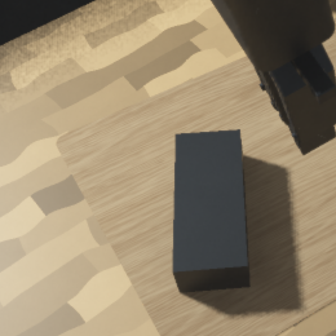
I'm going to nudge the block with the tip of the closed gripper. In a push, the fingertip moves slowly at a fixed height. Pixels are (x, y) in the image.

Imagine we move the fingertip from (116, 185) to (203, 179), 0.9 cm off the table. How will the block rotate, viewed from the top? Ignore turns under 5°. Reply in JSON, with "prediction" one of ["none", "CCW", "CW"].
{"prediction": "CW"}
